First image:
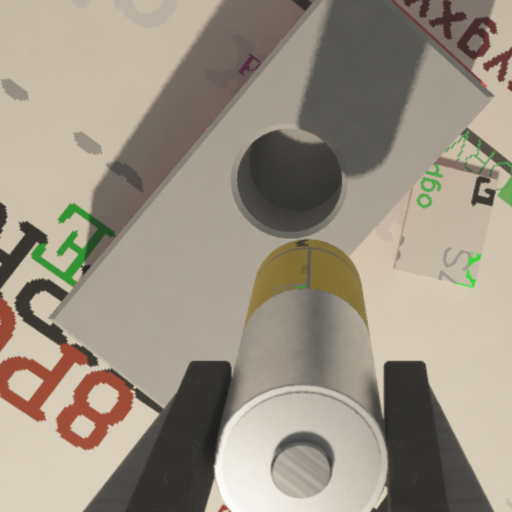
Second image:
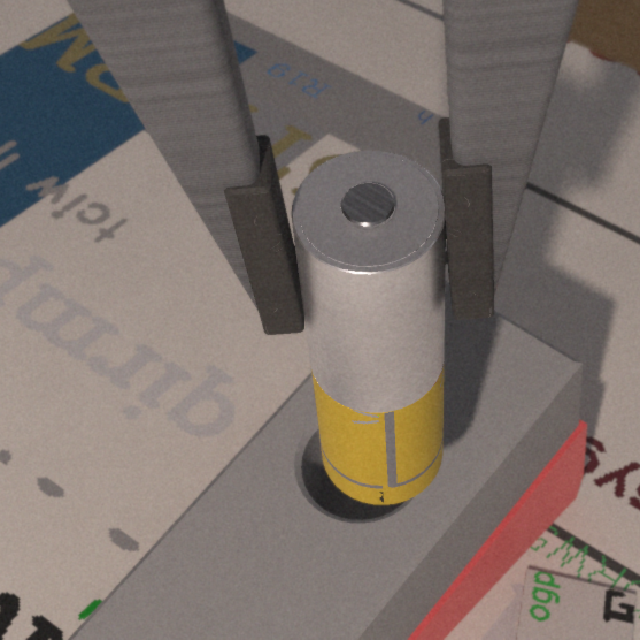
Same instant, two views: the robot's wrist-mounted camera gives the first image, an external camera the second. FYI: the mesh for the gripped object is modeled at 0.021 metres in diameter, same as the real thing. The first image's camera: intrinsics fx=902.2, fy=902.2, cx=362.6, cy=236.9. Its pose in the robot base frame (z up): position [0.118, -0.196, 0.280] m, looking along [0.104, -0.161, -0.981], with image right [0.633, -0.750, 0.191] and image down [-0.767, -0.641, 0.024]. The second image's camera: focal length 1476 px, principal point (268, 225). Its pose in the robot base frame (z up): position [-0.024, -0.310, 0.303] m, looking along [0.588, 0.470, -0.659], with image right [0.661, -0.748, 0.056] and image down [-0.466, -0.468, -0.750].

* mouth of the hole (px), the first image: (289, 182)
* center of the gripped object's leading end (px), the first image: (308, 290)
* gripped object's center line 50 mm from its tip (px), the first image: (304, 397)
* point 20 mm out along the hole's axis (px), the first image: (281, 200)
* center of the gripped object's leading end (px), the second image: (382, 450)
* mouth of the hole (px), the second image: (360, 461)
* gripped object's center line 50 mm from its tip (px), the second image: (372, 290)
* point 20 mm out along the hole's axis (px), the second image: (351, 412)
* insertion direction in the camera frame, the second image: [0.14, 0.58, 0.80]
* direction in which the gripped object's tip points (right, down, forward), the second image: [0.09, 0.59, 0.80]
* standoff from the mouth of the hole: 33 mm
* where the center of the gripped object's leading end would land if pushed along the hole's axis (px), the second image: (395, 530)
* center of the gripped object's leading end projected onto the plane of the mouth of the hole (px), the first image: (316, 247)
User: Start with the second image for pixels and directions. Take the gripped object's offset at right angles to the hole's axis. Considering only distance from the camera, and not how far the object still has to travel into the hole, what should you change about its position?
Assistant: Move it farther from the camera
